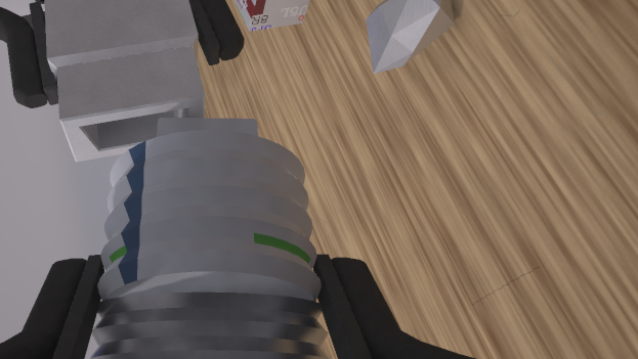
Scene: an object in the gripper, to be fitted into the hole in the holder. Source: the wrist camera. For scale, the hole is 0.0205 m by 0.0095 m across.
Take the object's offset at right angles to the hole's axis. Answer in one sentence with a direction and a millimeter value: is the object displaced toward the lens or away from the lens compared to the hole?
It is displaced 1.3 mm away from the lens.
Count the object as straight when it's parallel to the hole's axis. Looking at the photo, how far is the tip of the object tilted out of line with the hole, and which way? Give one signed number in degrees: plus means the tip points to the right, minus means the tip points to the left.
11°
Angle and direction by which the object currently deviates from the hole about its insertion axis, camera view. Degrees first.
2° clockwise
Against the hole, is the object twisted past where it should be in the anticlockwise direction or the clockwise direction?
clockwise
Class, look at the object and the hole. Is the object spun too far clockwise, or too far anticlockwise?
clockwise
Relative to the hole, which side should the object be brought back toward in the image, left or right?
Left
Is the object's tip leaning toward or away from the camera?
It's leaning away from the camera.
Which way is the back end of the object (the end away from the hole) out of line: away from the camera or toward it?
Toward it
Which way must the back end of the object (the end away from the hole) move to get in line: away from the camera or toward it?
Away from the camera
